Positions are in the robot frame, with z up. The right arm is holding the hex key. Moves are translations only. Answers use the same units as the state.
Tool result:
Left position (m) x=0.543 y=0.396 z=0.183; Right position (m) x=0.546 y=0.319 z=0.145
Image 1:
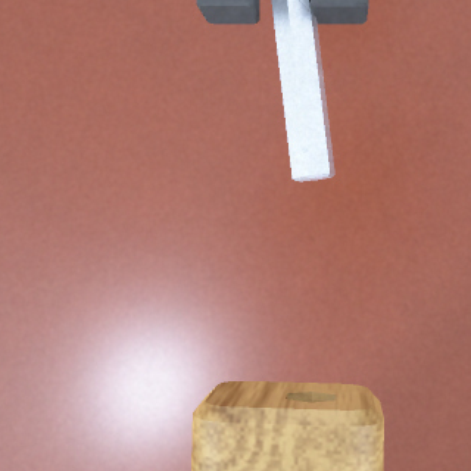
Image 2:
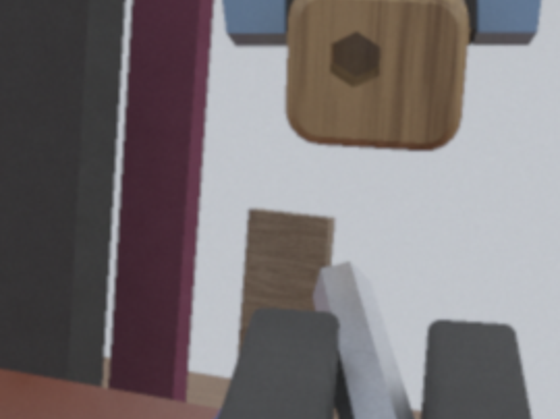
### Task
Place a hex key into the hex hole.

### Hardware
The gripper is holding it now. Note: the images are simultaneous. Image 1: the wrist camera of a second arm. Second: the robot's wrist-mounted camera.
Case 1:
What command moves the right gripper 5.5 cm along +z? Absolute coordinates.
x=0.546 y=0.319 z=0.200
